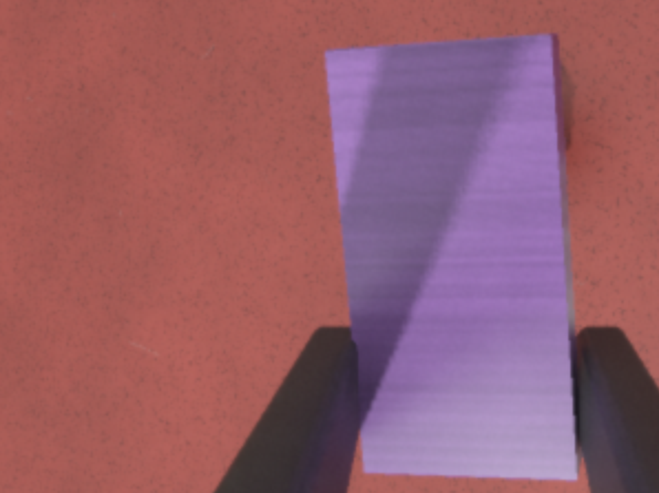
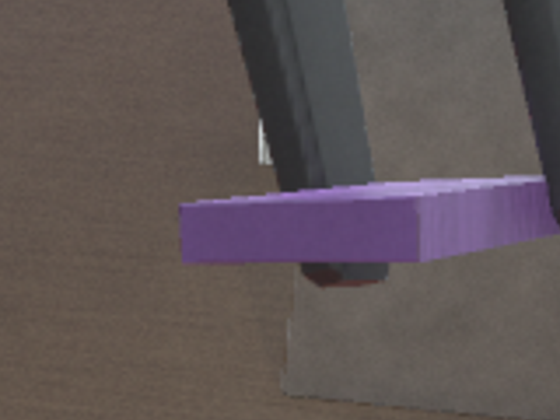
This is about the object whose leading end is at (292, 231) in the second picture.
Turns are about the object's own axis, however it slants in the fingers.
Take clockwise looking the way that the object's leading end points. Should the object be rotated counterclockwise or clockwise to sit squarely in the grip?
Clockwise
